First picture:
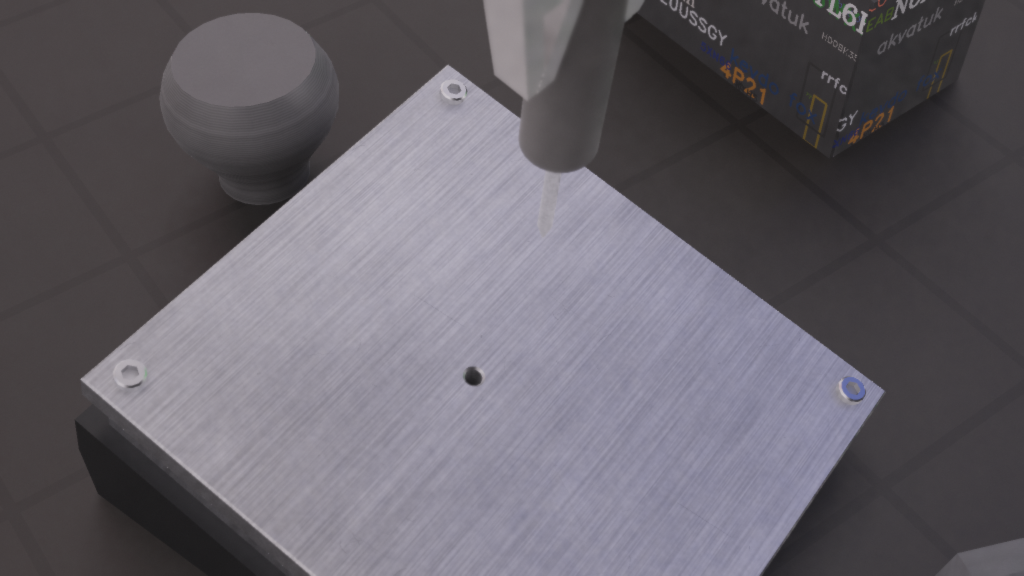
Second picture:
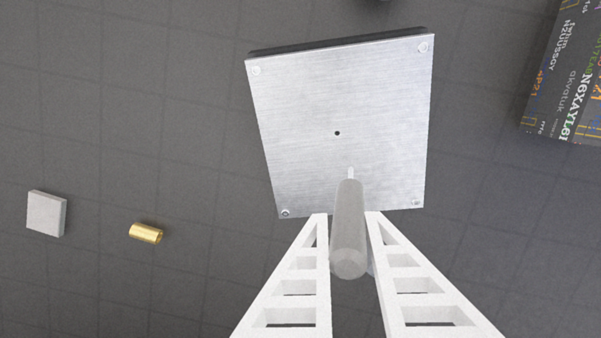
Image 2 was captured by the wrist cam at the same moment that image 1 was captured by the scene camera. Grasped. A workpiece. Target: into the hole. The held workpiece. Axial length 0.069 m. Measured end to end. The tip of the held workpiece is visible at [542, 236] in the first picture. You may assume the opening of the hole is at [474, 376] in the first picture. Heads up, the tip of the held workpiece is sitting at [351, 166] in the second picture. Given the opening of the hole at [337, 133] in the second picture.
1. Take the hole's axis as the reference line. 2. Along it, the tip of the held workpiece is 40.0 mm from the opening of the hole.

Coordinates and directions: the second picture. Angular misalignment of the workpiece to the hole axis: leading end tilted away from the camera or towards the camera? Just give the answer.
Away
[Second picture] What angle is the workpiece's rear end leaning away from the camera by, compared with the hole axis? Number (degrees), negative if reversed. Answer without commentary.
-7
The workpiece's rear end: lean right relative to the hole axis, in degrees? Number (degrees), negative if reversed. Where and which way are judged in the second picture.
-5
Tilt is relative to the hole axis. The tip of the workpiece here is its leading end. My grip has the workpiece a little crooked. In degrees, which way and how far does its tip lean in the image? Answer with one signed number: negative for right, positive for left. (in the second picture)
-5°
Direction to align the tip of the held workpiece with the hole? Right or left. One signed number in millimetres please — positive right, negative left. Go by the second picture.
-4.4
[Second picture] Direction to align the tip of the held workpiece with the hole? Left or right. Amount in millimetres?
Left, 4.4 mm
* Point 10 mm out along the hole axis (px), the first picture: [485, 349]
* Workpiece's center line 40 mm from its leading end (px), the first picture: [571, 63]
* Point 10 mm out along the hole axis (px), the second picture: [338, 140]
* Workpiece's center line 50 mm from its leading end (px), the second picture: [348, 228]
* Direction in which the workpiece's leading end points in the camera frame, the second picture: [0.16, -0.40, 0.90]
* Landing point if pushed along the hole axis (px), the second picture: [344, 133]
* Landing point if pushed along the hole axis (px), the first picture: [489, 360]
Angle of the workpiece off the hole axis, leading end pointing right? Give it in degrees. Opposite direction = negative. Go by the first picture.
8
